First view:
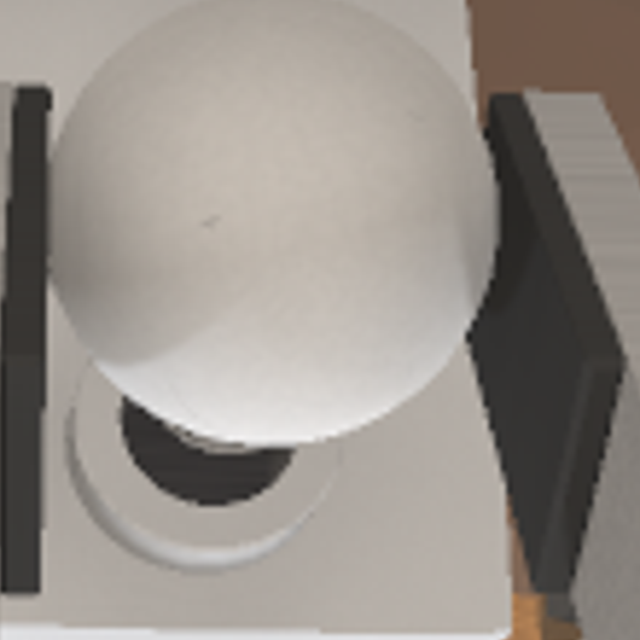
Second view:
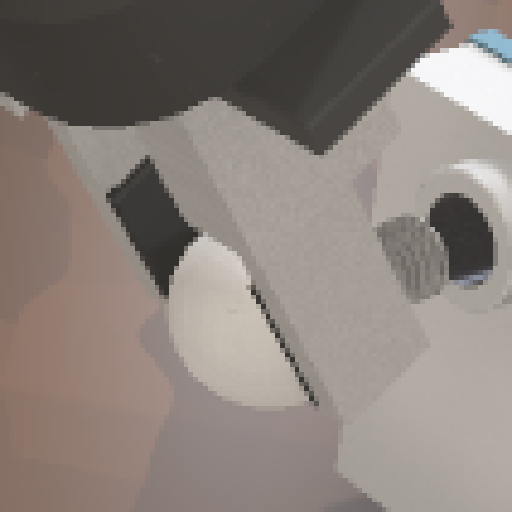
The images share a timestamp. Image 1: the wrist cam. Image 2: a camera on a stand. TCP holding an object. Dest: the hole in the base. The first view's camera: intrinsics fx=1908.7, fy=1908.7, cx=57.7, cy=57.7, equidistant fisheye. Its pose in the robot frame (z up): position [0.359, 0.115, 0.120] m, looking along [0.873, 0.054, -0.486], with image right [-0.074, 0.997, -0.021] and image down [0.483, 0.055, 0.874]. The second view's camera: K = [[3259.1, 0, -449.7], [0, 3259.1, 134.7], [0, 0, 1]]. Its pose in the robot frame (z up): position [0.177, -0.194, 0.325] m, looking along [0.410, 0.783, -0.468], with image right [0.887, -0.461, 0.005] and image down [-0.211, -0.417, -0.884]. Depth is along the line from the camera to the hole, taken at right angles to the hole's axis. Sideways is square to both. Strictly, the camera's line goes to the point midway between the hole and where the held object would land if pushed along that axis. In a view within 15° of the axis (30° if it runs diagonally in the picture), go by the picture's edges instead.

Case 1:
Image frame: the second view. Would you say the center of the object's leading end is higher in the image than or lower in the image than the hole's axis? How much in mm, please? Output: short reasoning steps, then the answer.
Leading end at x=419, y=256, hole at x=460, y=240
Gap along the axis ≈ 8.1 mm
Pushed straight in, it lands at x=459, y=244
Its miss has a component of 3.8 px down in the image
Scale that way ≈ 6.33 px/mm
Offset = 3.8 / 6.33 = 0.6 mm
Answer: Lower, 0.6 mm
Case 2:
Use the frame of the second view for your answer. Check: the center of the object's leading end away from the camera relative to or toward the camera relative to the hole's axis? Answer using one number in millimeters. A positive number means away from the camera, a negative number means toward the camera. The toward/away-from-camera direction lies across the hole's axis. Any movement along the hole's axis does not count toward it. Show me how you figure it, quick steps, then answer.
The second view: leading end at x=419, y=256, hole at x=460, y=240
The first view: leading end at x=228, y=377, hole at x=210, y=418
Let g be the gap along the axis, d the offset away from the second view's camera, and s the offset downward in the second view
s ≈ 0.6 mm
In the second view it looks 6.8 mm out along the axis: 0.78 g + 0.63 d = 6.8
In the first view it looks 3.7 mm out along the axis: 0.34 g + 0.83 d + 0.44 s = 3.7
Solving: g = 8.0 mm, d = 0.8 mm
Answer: +0.8
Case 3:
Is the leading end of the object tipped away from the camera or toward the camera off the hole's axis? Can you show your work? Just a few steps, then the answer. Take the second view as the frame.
If it were straight, the object would be seen about 52° from end-on
It's seen about 49° from end-on
Its rear end leans 52 - 49 = 3° toward the camera, so its leading end points away from the camera
Answer: Away
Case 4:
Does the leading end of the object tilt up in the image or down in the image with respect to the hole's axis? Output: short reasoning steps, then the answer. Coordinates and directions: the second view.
Leading end at x=419, y=256
30 mm back along its center line: x=276, y=306
If it were straight, that would be at x=267, y=300
The difference has a component of 8.0 px down in the image
At about 6.53 px/mm, that's 8.0 / 6.53 = 1.2 mm
Its rear end leans asin(1.2 / 30) = 2° that way, so its leading end points up in the image
Answer: Up
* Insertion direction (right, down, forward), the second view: [0.89, -0.21, 0.41]
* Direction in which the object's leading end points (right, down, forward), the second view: [0.86, -0.24, 0.46]
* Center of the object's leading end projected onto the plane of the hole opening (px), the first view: x=213, y=408
